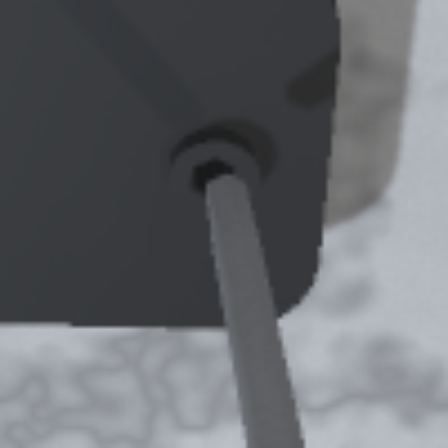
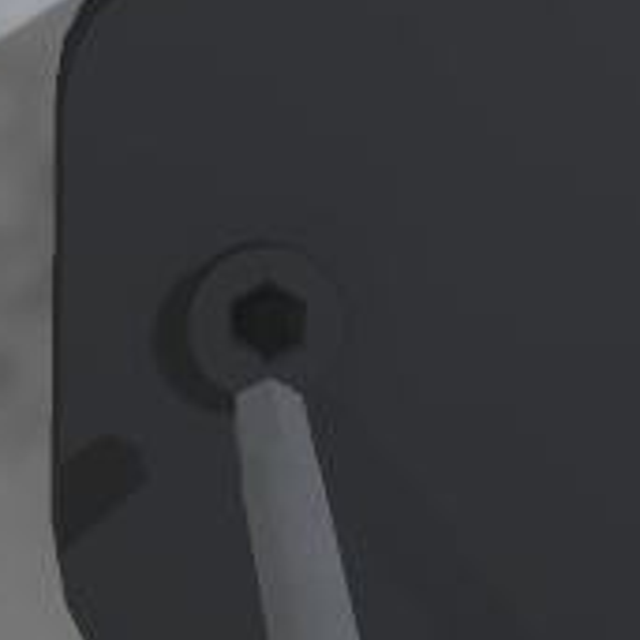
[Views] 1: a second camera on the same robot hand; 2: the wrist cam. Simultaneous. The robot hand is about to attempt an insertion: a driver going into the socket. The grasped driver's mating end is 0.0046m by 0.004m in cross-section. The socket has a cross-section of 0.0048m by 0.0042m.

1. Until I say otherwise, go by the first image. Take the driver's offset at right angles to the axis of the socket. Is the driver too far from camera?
No

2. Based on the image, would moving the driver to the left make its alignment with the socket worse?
No

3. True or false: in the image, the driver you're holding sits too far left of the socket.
False

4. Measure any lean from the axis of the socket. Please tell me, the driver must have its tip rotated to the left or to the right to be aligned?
To the right.

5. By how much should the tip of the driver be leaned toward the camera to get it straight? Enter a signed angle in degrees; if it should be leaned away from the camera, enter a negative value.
11°

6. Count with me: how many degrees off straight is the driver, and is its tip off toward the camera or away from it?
11 degrees, away from the camera.

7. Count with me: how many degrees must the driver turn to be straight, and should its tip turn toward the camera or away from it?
11 degrees, toward the camera.
